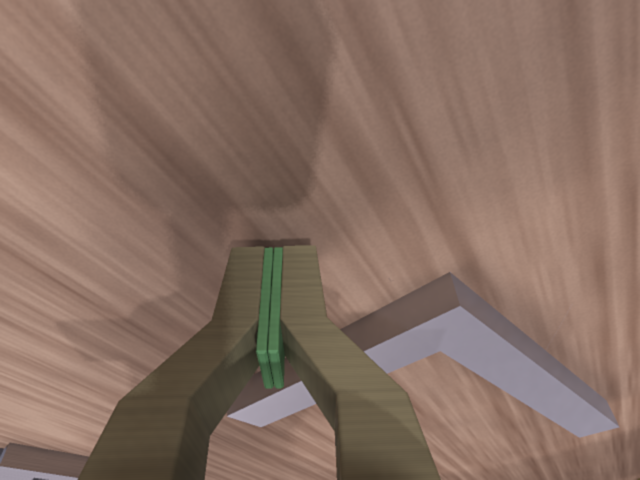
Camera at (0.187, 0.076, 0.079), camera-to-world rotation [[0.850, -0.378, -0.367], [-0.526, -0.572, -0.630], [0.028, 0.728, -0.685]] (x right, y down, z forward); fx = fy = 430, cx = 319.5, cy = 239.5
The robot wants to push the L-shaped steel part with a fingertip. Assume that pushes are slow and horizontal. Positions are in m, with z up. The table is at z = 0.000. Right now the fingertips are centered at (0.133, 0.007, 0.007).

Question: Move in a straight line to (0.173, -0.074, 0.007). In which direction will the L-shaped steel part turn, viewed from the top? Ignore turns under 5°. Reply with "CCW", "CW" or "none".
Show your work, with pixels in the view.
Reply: The push goes from (276, 268) to (507, 351).
In the view, it goes mostly right.
The center of mass is at (449, 372).
The push's line passes above the center of mass.
Pushing right, above the center of mass, turns it clockwise.
Answer: CW

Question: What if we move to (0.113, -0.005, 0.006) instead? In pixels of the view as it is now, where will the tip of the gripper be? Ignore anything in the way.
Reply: (245, 312)
